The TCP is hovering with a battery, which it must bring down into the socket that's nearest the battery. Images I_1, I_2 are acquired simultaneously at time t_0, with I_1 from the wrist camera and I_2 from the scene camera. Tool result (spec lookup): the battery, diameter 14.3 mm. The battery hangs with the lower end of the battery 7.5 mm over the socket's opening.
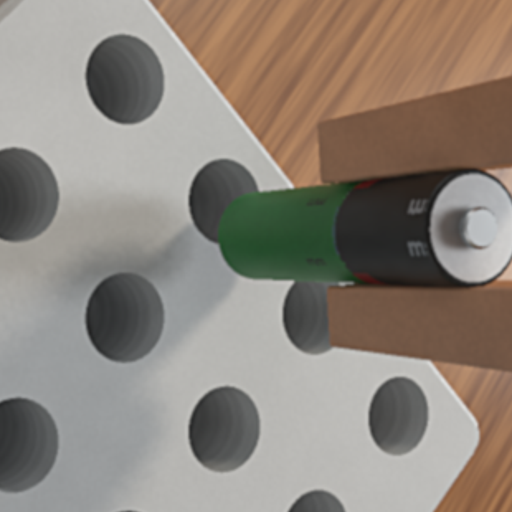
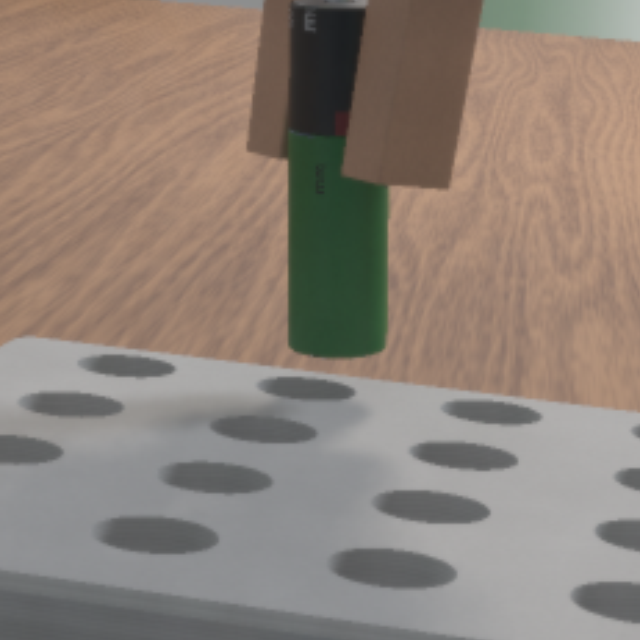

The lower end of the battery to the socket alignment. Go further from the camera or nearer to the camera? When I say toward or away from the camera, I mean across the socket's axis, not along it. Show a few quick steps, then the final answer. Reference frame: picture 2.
Picture 2: tip at (337, 347), socket at (305, 388)
Picture 1: tip at (255, 236), socket at (225, 201)
Let g be the gap along the axis, d the offset away from picture 2's camera, and s the offset to the right in picture 2
s ≈ 4.0 mm
In picture 2 it looks 6.3 mm out along the axis: 0.98 g + 0.22 d = 6.3
In picture 1 it looks 6.0 mm across the axis (down is positive): -0.76 d + 0.65 s = 6.0
Solving: g = 7.4 mm, d = -4.5 mm
Final answer: Further
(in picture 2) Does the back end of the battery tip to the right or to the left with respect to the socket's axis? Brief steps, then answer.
Tip at (337, 347)
30 mm back along its center line: (338, 141)
If it were straight, that would be at (354, 140)
The difference has a component of 15.0 px to the left
At about 7.05 px/mm, that's 15.0 / 7.05 = 2.1 mm
Its back end leans asin(2.1 / 30) = 4° that way, so its tip points to the right
Final answer: Left
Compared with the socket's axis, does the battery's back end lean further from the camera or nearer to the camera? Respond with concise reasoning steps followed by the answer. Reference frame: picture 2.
If it were straight, the battery would be seen about 78° from end-on
It's seen about 75° from end-on
Its back end leans 78 - 75 = 3° nearer to the camera, so its tip points further from the camera
Final answer: Nearer
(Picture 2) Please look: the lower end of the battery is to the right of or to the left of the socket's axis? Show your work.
Tip at (337, 347), socket at (305, 388)
Gap along the axis ≈ 7.5 mm
Pushed straight in, it lands at (333, 397)
Its miss has a component of 27.7 px to the right
Scale that way ≈ 6.9 px/mm
Offset = 27.7 / 6.9 = 4.0 mm
Final answer: Right
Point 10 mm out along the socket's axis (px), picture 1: (260, 198)
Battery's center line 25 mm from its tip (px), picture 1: (347, 232)
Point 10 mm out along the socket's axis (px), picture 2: (311, 321)
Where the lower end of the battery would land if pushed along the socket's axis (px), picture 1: (228, 237)
